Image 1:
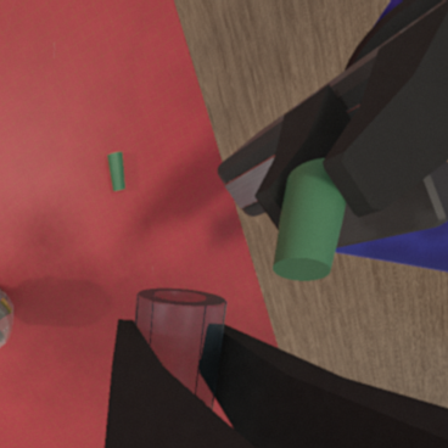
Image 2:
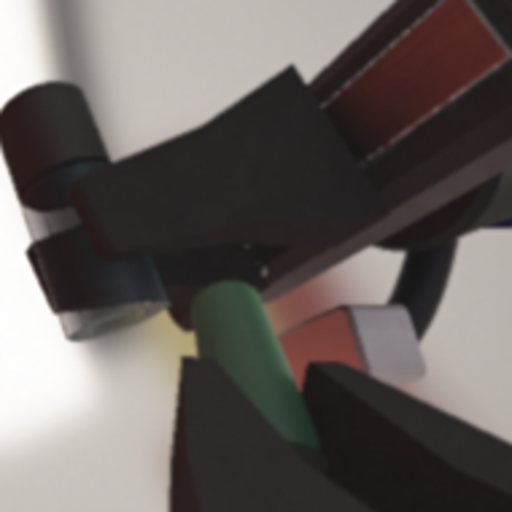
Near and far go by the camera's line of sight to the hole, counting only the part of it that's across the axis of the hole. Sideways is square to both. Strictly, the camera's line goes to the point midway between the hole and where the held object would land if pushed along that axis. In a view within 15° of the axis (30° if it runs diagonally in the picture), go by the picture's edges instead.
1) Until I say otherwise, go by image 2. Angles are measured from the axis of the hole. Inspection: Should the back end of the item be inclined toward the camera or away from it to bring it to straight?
The back end should be inclined 36° away from the camera.
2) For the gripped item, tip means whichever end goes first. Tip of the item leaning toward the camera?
No
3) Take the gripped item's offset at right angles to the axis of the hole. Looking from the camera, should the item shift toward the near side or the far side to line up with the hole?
Far side
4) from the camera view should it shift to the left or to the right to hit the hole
to the left
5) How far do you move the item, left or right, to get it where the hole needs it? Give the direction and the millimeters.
20 mm left
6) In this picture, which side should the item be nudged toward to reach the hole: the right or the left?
It should be nudged toward the left.
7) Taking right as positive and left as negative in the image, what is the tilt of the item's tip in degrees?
8°
